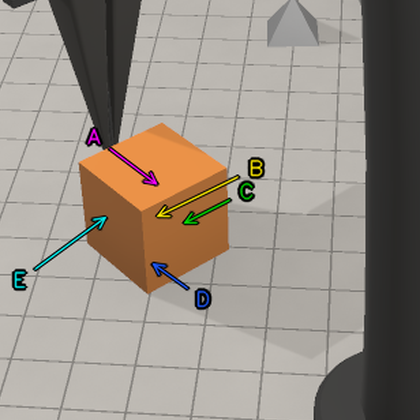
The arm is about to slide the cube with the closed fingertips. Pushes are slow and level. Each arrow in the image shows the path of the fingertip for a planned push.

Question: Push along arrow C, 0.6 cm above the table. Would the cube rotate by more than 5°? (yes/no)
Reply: no
